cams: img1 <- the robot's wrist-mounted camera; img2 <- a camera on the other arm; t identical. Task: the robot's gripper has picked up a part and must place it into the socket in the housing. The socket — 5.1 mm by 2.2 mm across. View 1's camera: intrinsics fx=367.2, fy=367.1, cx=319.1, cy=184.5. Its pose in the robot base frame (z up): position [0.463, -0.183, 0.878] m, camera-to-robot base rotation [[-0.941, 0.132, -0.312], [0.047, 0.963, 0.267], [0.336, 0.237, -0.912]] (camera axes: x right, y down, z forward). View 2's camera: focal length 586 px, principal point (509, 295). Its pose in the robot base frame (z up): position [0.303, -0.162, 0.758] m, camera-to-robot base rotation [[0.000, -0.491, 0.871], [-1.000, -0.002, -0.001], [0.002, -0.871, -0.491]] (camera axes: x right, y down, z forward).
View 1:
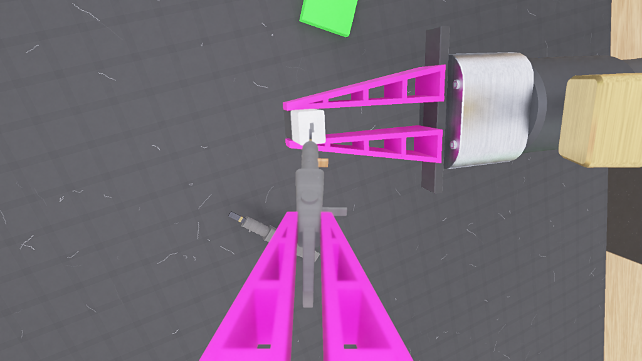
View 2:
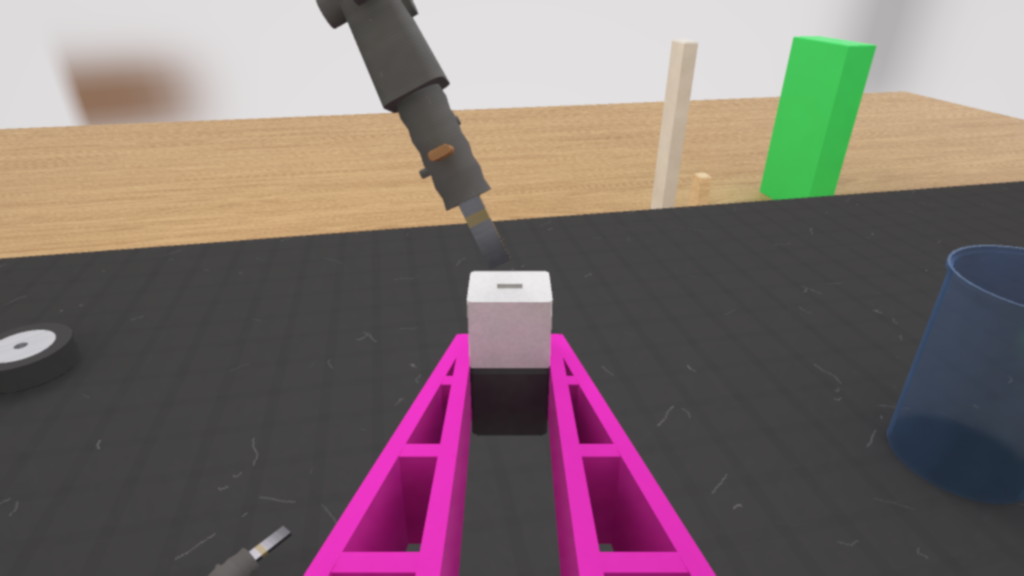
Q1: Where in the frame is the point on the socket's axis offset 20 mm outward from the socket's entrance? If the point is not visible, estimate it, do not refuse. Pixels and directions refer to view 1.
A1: (324, 132)
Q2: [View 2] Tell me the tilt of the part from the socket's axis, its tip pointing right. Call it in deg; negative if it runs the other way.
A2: 26
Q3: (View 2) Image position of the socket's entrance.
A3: (509, 285)
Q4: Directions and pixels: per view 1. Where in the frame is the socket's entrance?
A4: (312, 127)
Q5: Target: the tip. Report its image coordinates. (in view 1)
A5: (310, 132)
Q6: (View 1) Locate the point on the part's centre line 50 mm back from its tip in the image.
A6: (309, 204)
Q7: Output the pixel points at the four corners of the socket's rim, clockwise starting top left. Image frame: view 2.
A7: (497, 283), (522, 283), (522, 288), (496, 288)
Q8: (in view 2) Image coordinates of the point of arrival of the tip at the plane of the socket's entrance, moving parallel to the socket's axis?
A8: (500, 281)
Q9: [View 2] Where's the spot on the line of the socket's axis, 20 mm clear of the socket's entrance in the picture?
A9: (509, 188)
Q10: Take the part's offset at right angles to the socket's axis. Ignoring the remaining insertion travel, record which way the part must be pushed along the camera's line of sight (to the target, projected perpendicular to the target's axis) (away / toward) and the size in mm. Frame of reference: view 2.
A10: Toward, 2.0 mm
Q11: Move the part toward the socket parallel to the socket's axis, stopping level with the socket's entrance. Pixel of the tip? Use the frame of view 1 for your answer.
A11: (308, 131)
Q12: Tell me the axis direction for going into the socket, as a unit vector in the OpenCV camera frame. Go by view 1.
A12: [-0.31, -0.24, 0.92]
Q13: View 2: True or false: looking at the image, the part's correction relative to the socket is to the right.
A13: True
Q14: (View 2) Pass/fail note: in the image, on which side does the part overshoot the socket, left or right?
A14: Left
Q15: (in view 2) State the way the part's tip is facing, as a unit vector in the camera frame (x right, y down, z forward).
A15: [0.44, 0.89, 0.14]
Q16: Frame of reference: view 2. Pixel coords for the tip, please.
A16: (500, 264)
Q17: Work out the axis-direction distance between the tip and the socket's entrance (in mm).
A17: 3.7 mm
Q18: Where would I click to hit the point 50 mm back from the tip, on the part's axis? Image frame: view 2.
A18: (383, 25)
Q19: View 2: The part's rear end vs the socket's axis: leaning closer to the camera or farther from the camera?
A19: Farther
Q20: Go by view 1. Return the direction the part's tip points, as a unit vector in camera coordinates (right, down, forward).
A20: [-0.01, -0.66, 0.75]
